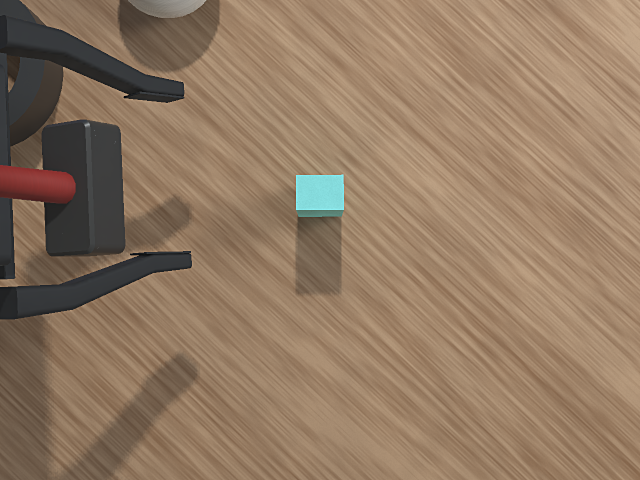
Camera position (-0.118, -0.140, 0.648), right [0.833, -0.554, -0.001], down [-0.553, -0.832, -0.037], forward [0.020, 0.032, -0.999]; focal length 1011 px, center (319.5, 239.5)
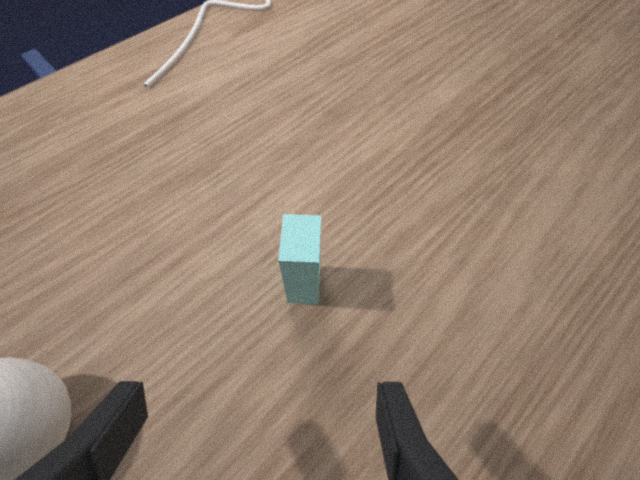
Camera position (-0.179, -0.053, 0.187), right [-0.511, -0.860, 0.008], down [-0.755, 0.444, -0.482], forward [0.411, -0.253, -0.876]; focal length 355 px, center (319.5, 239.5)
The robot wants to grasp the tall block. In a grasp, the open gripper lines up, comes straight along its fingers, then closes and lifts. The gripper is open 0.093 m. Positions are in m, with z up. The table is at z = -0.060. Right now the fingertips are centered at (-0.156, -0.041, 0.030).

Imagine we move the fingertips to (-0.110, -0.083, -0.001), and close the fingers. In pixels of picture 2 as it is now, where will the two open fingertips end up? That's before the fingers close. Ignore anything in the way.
(218, 285) and (383, 286)

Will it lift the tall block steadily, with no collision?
No
